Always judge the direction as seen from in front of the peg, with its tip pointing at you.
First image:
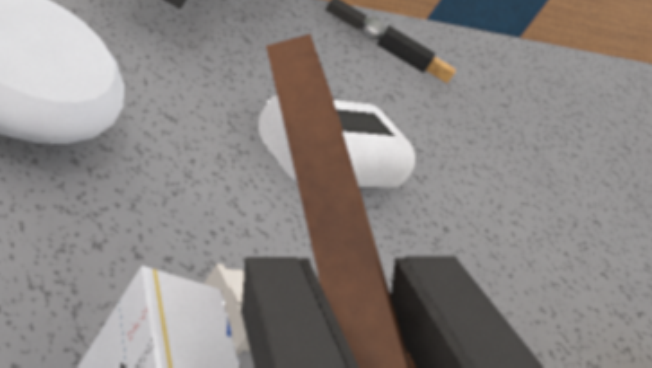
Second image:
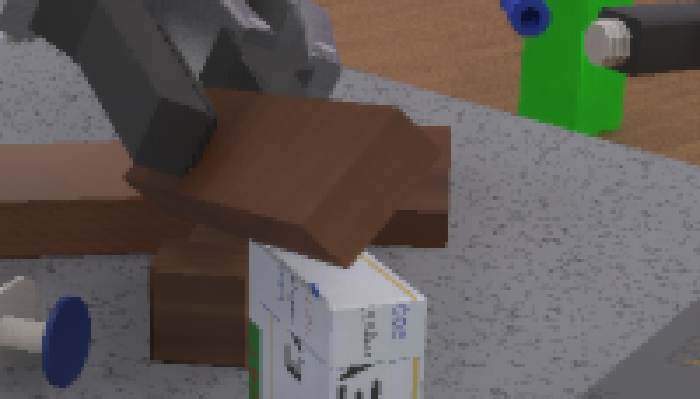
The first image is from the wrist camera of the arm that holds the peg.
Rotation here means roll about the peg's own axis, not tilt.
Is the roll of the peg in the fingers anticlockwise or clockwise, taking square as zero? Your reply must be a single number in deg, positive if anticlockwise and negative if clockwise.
-23.7
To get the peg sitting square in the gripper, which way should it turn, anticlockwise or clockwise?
Anticlockwise
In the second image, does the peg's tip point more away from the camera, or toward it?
Toward
